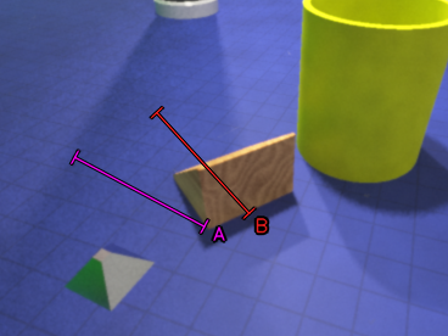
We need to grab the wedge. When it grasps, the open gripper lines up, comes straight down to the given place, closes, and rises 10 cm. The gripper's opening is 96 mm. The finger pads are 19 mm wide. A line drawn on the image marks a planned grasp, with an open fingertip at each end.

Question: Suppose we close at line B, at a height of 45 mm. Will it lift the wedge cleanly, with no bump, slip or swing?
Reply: No
